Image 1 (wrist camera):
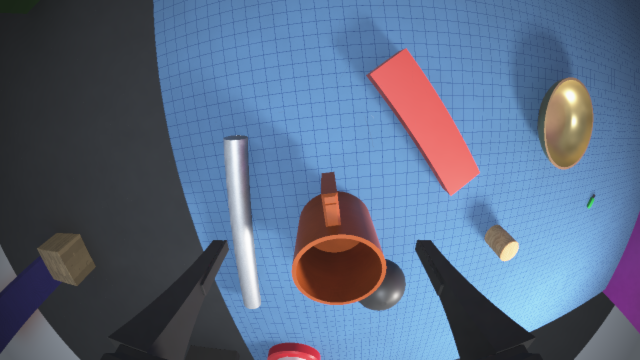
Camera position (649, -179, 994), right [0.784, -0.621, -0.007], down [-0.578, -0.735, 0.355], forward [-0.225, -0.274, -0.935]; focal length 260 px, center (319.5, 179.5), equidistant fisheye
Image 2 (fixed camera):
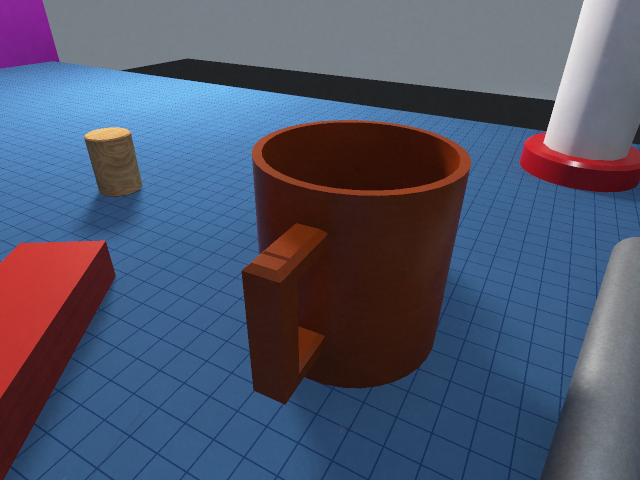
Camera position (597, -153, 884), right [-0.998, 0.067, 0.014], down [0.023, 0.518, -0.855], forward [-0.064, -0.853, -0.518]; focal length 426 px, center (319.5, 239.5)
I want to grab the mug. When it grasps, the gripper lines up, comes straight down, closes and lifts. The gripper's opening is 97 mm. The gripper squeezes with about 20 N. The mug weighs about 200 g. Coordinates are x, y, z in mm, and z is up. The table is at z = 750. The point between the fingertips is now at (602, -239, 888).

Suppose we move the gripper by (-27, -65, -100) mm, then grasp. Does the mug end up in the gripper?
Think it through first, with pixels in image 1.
Open fingertips: (290, 243) and (390, 242)
Their height above the table: 38 mm
Way in: clear.
The fingers overlap it by 44 mm from their tips.
Width at the pads: 77 mm
Once gripped, the pads press on it head-on.
Weight: about 200 g
Center of mass: (335, 236), 6 mm horizontally from the middle of where it's gripped
The pads can hold that.
Answer: Yes

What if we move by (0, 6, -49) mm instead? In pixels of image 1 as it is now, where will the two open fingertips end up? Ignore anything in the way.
(244, 197) and (388, 197)

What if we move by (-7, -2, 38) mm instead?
(196, 304) and (427, 307)
